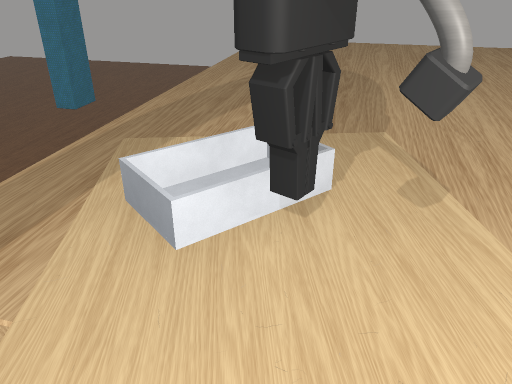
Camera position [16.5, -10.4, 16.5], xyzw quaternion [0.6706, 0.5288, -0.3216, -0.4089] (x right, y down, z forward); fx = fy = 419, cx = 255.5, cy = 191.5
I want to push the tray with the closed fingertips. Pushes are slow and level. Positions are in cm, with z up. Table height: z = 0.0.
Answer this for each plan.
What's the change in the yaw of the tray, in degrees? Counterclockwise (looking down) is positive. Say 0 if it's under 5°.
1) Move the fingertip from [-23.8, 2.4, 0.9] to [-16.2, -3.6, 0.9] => 0
